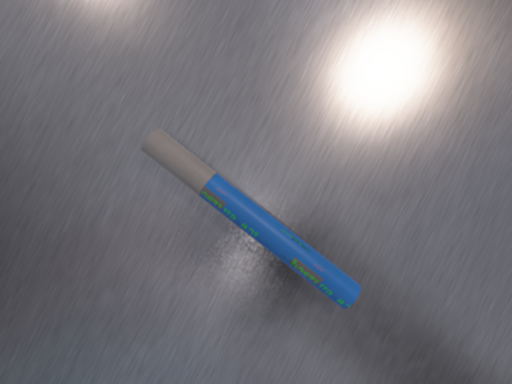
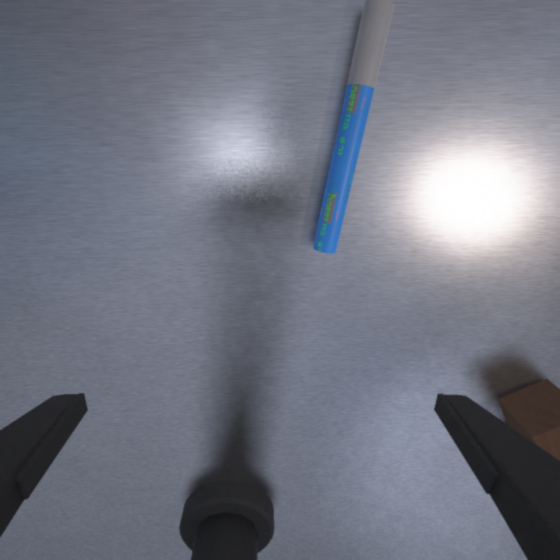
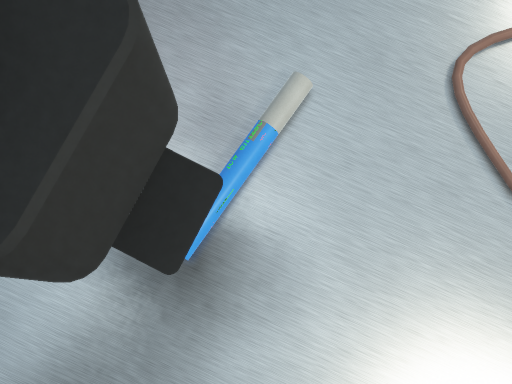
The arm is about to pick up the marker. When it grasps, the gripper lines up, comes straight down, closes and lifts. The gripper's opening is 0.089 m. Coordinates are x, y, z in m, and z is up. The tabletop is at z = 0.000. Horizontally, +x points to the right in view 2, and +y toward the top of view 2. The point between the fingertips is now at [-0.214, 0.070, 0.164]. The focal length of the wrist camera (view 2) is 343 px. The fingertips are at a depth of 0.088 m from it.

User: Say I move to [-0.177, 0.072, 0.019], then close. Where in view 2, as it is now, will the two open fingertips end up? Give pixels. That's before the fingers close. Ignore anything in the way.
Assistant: [254, 241] and [390, 243]

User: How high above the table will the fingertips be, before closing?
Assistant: 0.019 m

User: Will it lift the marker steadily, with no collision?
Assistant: No

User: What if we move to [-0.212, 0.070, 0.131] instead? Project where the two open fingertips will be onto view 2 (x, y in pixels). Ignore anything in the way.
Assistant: [139, 332] and [396, 334]

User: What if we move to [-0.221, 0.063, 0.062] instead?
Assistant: [169, 279] and [334, 282]

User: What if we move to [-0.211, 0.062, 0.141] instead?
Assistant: [135, 370] and [405, 371]

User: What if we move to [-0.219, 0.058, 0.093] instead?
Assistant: [157, 315] and [350, 316]

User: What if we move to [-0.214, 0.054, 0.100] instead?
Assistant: [165, 329] and [365, 331]

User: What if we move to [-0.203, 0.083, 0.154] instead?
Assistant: [136, 334] and [464, 337]
